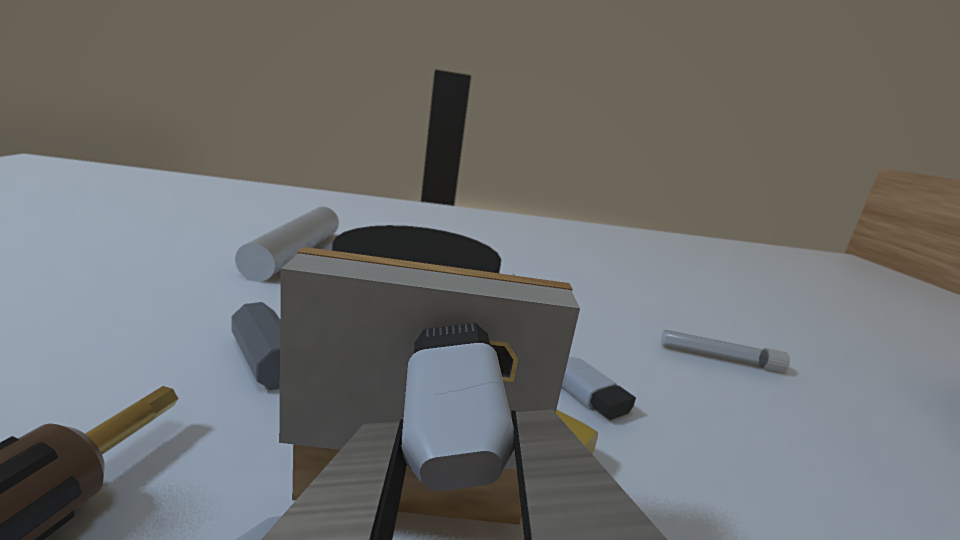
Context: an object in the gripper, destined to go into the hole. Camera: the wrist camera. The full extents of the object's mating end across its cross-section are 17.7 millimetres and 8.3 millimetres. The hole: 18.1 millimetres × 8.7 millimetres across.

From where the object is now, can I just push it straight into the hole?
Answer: Not yet. Tilt the object's back end 5 degrees to the left and 3 degrees toward the viewer, pivoting on its leading end. Roll it 13 degrees clockwise, as seen from its back end. Shift the object 6.5 mm to the right and 6.0 mm away from the viewer. Then push it straight in.
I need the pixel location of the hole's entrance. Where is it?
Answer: [477, 358]
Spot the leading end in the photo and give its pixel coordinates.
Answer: [451, 340]
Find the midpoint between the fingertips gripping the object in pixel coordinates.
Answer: [459, 430]
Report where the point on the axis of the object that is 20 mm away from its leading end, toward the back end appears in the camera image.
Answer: [455, 391]
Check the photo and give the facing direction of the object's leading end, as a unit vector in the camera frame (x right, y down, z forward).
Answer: [-0.09, -0.39, 0.92]
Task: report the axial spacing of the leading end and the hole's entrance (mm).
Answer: 2.3 mm
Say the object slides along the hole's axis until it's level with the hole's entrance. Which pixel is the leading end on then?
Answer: [452, 335]
